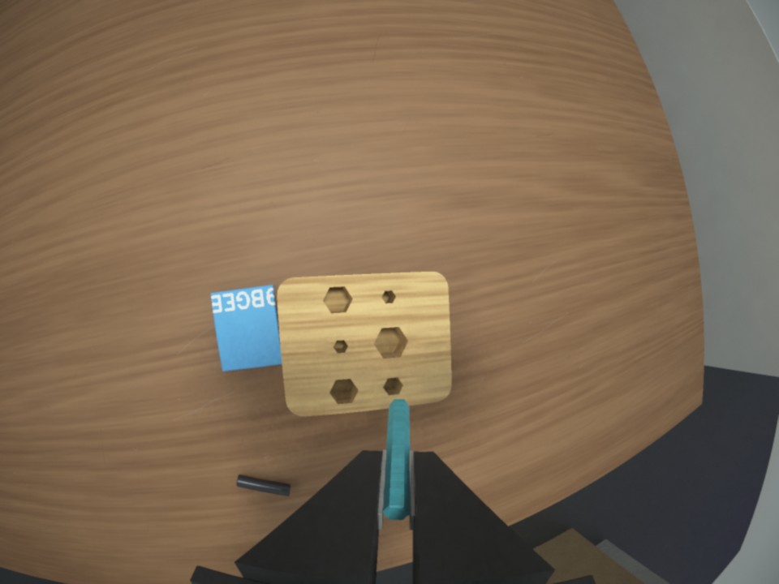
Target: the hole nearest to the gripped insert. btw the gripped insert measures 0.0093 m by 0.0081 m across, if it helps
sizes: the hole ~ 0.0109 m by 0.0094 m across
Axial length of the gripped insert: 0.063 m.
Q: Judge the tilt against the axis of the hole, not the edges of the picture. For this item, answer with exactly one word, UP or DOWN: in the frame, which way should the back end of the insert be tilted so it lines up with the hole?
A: UP

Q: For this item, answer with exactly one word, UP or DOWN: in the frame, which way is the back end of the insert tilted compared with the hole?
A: DOWN

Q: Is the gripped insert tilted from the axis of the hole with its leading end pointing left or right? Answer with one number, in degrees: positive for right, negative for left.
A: 14

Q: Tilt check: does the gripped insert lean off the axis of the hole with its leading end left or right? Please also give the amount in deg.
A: right, 14°

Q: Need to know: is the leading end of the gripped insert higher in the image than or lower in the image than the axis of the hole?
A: lower

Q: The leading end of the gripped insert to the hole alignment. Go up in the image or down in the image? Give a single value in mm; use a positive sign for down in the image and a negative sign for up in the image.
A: -3

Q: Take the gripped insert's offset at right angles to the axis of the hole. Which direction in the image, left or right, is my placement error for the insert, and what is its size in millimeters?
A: Left, 3 mm

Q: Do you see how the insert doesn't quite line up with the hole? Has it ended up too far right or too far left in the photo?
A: It's ended up too far left.

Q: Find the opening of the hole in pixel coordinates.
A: x=393, y=386

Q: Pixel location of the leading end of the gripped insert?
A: x=399, y=405

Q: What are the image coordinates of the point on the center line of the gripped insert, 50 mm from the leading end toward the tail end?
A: x=397, y=485

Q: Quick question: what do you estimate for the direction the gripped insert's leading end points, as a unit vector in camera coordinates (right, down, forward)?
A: [0.04, -0.30, 0.95]

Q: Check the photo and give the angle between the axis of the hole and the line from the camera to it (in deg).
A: 20°

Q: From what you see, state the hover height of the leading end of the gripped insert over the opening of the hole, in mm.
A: 24 mm

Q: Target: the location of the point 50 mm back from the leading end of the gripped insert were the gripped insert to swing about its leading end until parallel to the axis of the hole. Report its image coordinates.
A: x=436, y=448

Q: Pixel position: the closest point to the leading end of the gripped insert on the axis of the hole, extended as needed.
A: x=405, y=399

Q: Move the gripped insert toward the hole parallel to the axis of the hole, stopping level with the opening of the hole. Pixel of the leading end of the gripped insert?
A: x=388, y=392
